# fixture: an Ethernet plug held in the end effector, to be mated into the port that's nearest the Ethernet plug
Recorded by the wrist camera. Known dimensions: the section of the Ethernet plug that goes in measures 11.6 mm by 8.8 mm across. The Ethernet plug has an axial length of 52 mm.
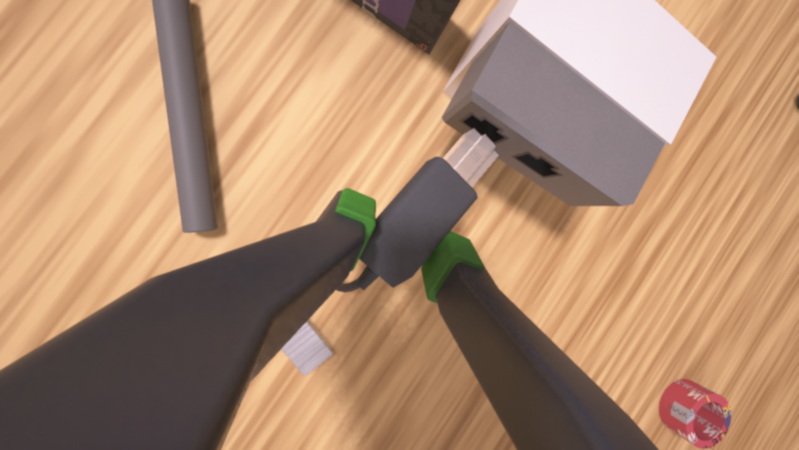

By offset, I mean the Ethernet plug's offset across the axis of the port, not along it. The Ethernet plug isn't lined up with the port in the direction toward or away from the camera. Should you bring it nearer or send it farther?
Nearer

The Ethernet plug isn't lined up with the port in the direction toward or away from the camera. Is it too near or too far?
Too far

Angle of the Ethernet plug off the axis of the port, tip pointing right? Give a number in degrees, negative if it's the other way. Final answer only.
11.0

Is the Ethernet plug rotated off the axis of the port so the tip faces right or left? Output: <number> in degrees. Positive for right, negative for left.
11.0

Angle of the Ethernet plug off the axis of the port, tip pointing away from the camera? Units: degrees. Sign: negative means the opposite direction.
7.7
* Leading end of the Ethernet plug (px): (481, 144)
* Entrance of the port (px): (483, 129)
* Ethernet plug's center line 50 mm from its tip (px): (378, 264)
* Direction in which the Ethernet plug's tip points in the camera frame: [0.65, -0.75, 0.15]
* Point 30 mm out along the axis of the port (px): (436, 215)
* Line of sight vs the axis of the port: 65.3°
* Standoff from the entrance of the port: 2.5 mm
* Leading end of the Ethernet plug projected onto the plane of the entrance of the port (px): (484, 137)
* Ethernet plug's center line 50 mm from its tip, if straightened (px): (405, 282)
